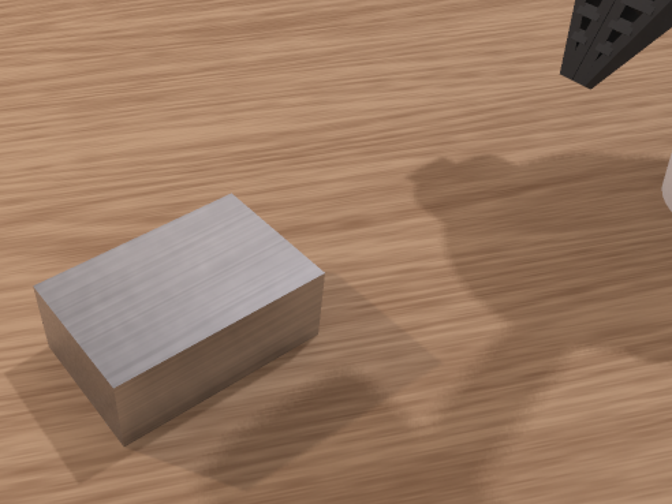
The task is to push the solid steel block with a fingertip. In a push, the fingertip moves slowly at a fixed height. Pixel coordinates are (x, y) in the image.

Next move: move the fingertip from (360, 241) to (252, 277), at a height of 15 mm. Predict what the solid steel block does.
It slides along with almost no turn.
